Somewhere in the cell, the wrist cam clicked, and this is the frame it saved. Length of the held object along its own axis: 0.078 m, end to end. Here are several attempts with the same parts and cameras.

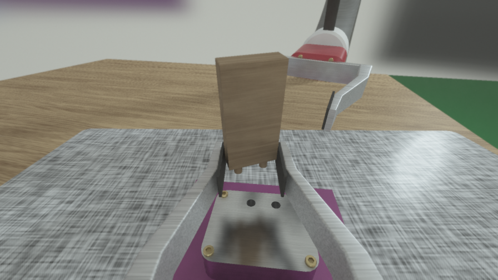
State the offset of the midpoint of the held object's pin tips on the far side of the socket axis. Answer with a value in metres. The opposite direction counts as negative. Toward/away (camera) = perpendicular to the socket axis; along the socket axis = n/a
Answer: 0.009
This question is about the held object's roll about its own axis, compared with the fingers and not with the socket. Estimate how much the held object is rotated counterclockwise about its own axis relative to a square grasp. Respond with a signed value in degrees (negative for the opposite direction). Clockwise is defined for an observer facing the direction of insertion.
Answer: 17.8
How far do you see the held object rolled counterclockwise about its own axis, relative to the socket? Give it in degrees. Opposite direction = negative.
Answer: 23.5
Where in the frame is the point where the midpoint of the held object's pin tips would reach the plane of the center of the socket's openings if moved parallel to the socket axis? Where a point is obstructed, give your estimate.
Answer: (250, 194)

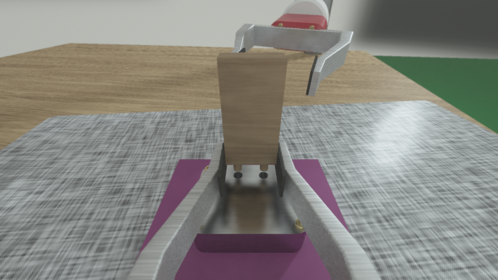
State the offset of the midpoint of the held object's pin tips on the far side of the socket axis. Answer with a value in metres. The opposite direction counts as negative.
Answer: 0.000
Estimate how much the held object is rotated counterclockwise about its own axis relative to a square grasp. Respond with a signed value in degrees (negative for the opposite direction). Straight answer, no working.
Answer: 0.0
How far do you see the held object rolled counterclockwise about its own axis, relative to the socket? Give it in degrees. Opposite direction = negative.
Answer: 0.0
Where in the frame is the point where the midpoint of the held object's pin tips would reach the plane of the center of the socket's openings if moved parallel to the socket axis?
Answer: (250, 175)

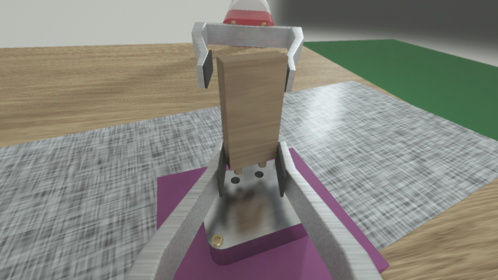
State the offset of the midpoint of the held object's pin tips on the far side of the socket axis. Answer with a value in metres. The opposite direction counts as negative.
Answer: 0.000
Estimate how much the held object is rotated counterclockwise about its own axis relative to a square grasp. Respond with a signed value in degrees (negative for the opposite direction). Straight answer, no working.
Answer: 22.9
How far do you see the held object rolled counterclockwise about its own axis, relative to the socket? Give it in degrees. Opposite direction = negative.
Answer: 3.7
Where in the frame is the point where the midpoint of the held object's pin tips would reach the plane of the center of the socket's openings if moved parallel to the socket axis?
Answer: (250, 177)

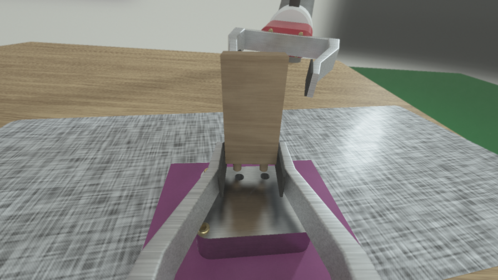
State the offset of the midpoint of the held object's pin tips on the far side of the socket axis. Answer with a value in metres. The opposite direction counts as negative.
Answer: 0.001
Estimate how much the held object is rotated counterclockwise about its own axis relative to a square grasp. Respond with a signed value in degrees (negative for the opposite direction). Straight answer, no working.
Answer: 0.1
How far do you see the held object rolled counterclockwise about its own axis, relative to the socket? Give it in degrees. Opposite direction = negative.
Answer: -5.8
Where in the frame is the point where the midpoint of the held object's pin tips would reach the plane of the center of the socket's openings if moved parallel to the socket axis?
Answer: (249, 175)

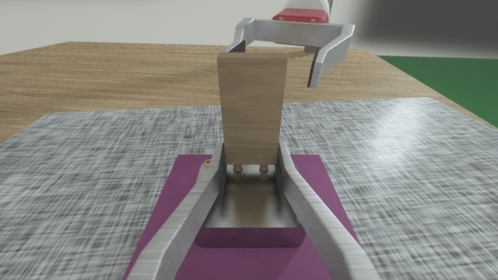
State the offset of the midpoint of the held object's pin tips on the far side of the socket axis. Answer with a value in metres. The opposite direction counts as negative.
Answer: 0.000
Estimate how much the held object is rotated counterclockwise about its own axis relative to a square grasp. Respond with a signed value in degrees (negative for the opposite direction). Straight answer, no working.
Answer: 0.0
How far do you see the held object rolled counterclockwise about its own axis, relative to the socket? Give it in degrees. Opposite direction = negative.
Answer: 0.0
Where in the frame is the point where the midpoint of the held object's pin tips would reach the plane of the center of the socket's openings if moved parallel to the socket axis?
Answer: (250, 169)

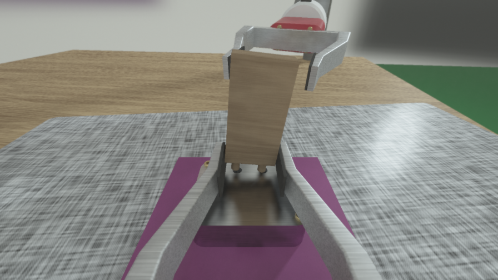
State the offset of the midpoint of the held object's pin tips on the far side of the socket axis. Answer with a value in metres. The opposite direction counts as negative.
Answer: -0.002
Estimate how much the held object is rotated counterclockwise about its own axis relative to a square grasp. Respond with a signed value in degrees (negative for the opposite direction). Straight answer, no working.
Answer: 0.9
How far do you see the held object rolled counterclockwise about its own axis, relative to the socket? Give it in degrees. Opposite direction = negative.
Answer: 0.9
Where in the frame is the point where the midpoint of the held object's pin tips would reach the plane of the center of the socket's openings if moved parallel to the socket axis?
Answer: (248, 172)

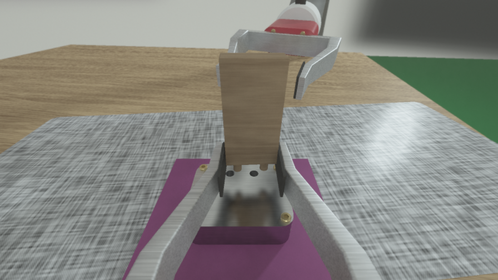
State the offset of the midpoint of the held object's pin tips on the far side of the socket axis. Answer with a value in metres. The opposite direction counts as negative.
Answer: -0.008
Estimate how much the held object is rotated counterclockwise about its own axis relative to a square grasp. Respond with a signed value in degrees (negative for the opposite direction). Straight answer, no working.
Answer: 3.5
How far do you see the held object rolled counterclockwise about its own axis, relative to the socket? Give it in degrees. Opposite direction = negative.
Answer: 3.5
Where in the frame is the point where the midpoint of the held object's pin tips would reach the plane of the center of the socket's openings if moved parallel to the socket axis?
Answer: (250, 181)

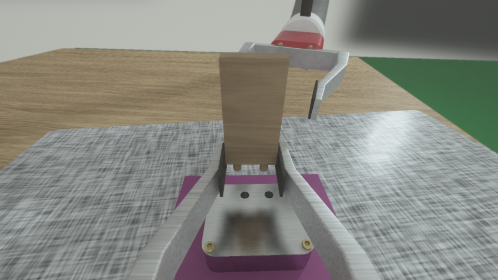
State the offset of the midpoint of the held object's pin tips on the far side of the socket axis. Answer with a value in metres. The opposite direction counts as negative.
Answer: 0.003
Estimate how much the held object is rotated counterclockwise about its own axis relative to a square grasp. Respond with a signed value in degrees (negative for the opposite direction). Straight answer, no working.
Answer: 0.0
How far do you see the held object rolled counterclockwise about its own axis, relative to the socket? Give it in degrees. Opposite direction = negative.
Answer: -1.7
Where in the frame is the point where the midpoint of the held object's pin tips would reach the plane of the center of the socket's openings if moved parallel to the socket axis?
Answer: (250, 191)
